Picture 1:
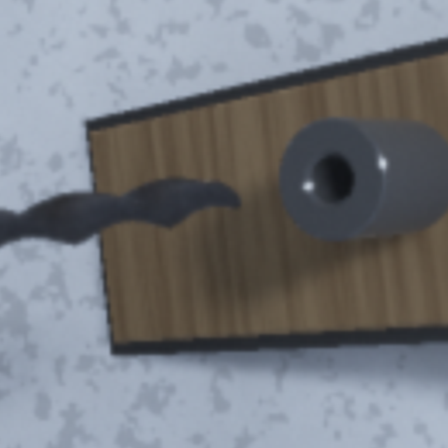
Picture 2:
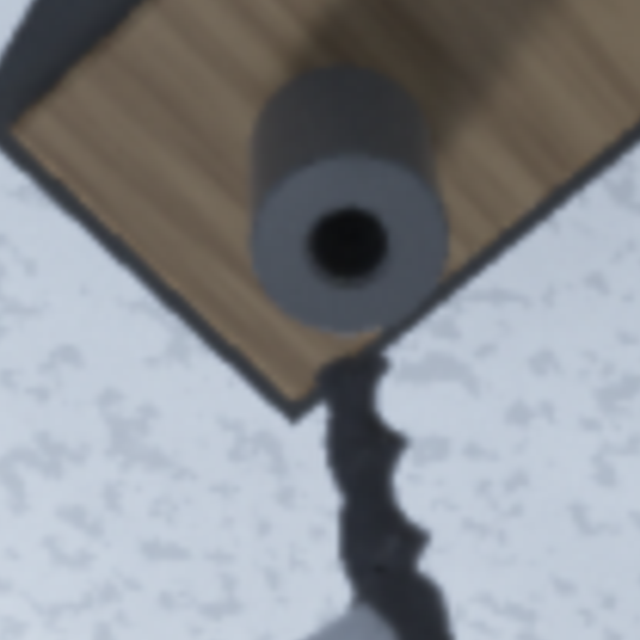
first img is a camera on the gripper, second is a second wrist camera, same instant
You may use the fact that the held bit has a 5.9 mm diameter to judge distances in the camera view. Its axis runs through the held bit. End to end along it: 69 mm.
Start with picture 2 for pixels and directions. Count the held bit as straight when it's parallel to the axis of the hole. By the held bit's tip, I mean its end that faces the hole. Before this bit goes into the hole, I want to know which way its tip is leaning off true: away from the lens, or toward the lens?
Away from the lens

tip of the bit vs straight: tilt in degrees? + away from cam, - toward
+6°

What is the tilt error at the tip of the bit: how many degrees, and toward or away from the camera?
6° away from the camera

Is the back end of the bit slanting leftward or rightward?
It slants rightward.

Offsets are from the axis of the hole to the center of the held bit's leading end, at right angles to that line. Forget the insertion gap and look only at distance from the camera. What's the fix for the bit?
Move it away from the camera.

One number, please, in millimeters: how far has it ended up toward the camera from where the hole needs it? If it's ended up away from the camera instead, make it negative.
+1 mm

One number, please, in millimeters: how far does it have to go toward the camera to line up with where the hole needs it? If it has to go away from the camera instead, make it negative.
-1 mm
